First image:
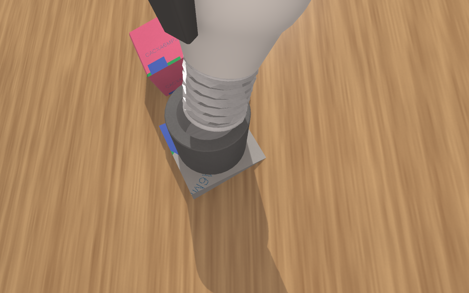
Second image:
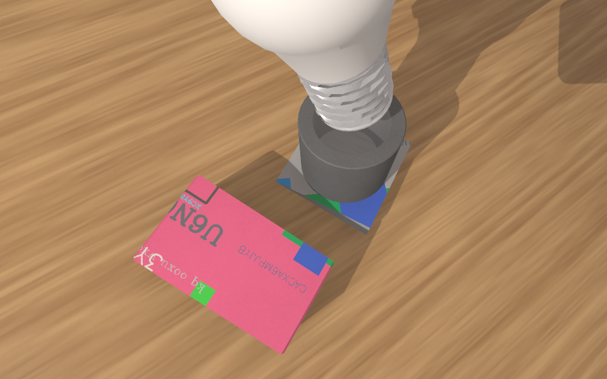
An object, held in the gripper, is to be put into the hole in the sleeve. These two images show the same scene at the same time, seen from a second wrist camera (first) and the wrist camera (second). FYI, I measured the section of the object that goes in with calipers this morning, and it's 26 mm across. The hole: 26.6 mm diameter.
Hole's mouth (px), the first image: (207, 111)
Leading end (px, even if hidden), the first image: (214, 108)
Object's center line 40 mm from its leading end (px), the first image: (229, 10)
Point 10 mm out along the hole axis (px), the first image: (206, 98)
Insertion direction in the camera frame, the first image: [-0.03, 0.39, 0.92]
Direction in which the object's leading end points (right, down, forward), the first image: [-0.16, 0.60, 0.79]
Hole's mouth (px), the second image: (351, 120)
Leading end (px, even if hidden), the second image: (353, 98)
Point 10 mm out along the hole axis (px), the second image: (354, 102)
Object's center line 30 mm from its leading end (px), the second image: (332, 30)
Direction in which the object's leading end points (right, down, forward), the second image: [0.31, 0.34, 0.89]
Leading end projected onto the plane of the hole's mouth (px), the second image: (352, 110)
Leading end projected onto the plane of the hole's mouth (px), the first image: (215, 116)
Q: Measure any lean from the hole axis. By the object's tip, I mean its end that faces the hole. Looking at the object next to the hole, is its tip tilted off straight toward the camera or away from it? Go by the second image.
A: Its tip is tilted off away from the camera.
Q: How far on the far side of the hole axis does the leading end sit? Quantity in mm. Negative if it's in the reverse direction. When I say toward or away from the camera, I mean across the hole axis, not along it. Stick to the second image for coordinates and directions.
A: 3.9
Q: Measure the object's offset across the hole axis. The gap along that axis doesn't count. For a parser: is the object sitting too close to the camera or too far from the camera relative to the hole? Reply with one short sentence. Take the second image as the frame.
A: It is too far from the camera.
